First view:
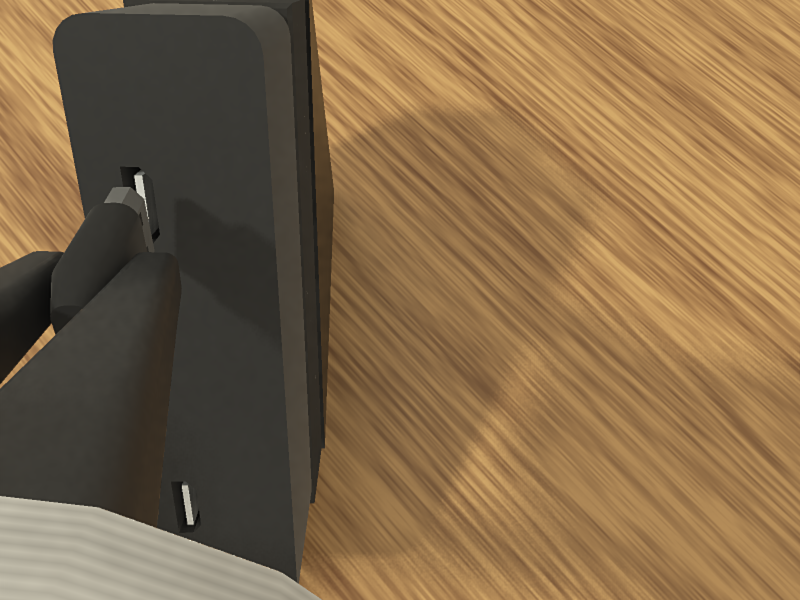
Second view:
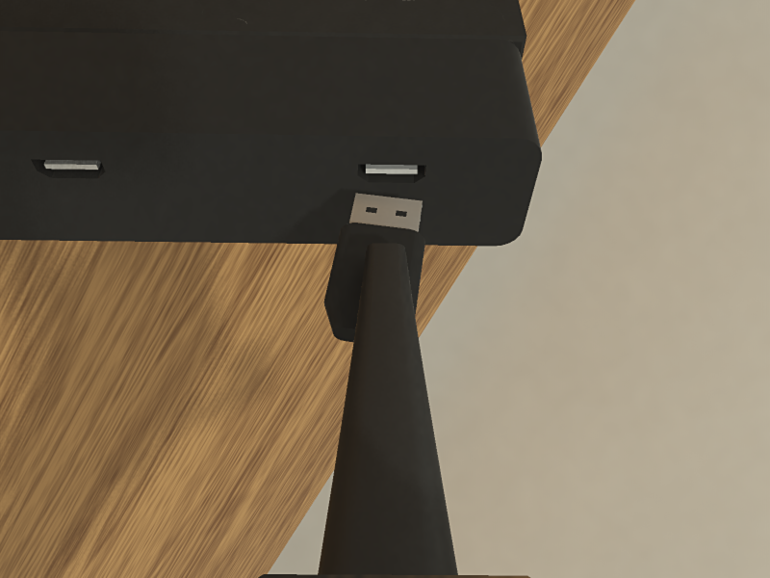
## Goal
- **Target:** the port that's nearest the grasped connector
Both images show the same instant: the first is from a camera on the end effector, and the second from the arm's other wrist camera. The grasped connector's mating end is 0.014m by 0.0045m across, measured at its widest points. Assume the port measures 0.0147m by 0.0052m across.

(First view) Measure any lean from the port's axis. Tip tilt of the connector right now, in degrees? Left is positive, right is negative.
+4°
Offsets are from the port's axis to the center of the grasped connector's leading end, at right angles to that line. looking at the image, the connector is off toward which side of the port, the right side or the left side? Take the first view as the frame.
the right side
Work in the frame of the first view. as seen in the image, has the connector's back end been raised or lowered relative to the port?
it's been lowered.
